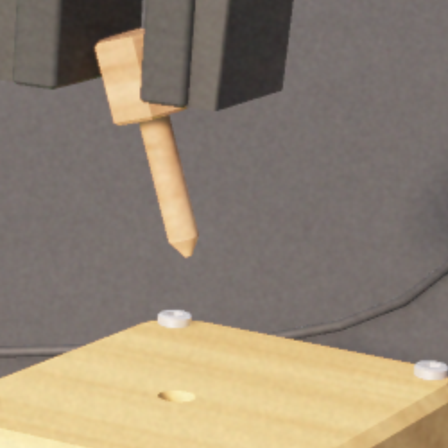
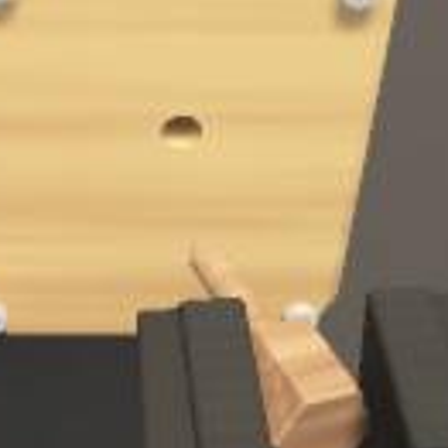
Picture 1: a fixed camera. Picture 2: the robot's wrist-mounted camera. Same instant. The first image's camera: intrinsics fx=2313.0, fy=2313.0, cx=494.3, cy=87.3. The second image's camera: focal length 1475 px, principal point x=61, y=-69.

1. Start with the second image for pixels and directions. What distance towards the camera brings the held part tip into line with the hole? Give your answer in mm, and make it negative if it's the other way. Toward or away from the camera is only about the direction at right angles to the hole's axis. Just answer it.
0
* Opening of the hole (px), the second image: x=181, y=131

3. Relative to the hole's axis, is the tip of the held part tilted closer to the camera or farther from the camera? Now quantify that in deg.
Farther, 2°

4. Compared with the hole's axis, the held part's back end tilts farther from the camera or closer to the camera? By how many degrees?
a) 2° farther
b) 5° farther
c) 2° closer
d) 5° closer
c
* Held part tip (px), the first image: x=188, y=255
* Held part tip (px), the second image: x=196, y=242
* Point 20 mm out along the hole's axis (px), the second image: x=199, y=241
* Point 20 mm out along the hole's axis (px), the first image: x=186, y=256
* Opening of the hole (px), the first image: x=176, y=396
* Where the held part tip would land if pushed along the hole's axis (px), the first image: x=178, y=396
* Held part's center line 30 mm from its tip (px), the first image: x=135, y=45

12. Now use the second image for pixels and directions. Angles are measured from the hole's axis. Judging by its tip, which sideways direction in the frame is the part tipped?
Left

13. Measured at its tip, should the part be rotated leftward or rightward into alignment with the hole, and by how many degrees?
Rightward, 18°
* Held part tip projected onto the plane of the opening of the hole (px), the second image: x=179, y=131

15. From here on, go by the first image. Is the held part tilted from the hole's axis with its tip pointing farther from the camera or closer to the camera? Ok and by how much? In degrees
Closer, 3°

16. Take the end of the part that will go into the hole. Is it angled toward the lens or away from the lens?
Toward the lens
